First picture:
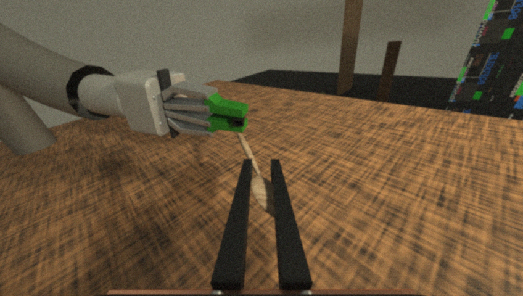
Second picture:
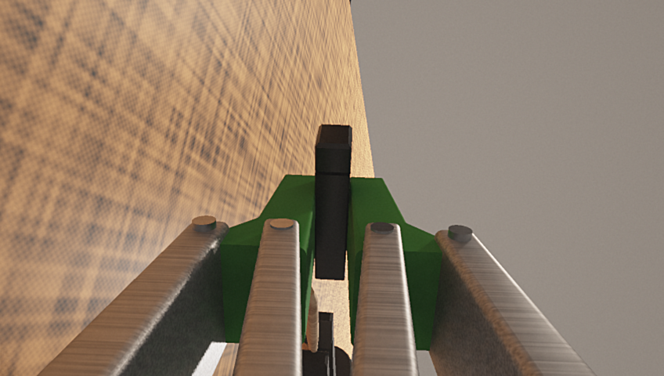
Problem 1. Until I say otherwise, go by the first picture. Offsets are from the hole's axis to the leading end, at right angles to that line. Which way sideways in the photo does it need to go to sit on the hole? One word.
left
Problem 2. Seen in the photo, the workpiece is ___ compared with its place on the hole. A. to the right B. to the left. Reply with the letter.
A
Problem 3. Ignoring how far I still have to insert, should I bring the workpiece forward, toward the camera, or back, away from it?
I should bring it forward.
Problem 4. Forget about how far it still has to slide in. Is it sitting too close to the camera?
No
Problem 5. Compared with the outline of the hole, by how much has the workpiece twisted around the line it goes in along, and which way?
Clockwise, 30°.
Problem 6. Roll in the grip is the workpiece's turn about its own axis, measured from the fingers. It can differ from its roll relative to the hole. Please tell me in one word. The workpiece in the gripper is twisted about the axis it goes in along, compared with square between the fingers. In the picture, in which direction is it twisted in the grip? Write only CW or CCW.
CW
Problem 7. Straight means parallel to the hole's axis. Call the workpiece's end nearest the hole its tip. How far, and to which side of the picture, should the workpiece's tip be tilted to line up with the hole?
18° to the right
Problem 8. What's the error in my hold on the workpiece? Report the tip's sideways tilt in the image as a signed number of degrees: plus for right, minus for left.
-18°
